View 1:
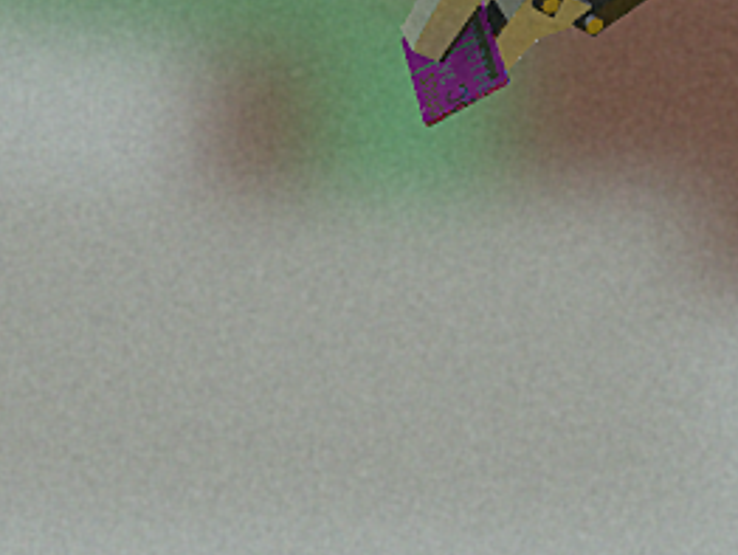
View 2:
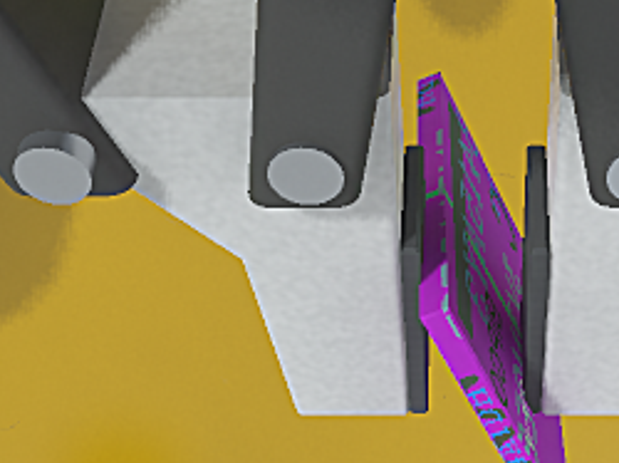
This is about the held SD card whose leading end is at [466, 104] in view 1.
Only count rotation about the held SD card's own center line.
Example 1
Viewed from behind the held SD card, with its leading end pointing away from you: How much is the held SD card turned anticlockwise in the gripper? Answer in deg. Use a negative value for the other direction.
23
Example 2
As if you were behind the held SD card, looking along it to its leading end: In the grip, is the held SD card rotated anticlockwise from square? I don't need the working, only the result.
Yes
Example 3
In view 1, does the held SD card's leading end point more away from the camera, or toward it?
Toward
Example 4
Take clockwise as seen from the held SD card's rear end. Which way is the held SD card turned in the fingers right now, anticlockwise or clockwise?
Anticlockwise
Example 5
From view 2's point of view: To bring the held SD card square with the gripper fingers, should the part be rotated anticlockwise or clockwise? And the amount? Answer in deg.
Clockwise, 23°
